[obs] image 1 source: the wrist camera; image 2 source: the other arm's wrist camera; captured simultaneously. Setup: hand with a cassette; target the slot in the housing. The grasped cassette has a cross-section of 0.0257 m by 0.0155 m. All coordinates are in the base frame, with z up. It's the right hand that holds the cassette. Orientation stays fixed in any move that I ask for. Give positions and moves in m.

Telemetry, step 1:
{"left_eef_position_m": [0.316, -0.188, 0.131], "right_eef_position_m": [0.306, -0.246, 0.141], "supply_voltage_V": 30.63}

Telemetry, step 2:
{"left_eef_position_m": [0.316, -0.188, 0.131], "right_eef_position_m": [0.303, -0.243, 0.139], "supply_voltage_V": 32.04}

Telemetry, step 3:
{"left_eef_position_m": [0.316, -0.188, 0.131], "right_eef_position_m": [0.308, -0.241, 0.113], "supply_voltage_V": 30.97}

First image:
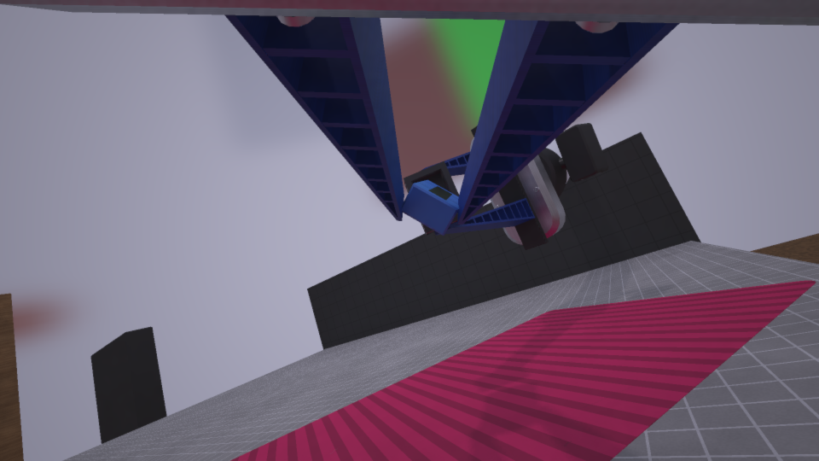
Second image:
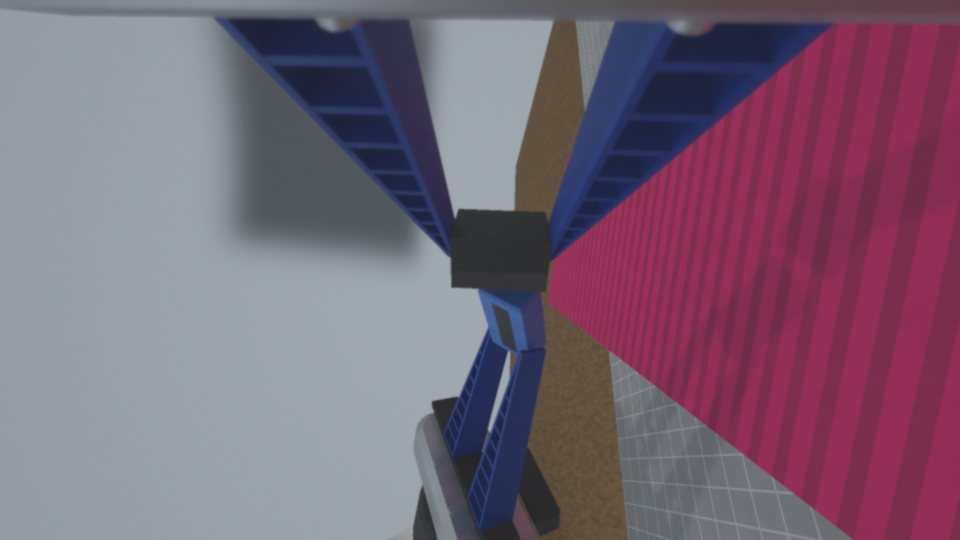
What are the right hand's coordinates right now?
[0.308, -0.241, 0.113]
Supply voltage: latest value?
30.97 V
